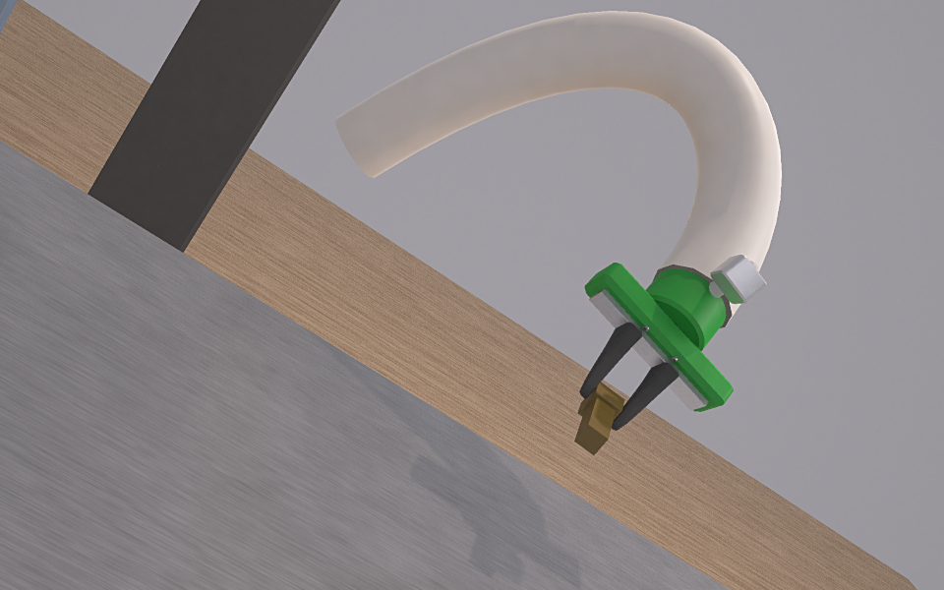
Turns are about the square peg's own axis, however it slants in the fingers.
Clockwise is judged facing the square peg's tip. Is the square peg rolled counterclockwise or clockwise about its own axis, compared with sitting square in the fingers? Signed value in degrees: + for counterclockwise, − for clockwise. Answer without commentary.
12
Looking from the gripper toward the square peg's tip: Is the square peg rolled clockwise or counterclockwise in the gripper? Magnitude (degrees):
12° clockwise
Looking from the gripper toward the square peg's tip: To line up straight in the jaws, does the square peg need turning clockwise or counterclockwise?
Counterclockwise
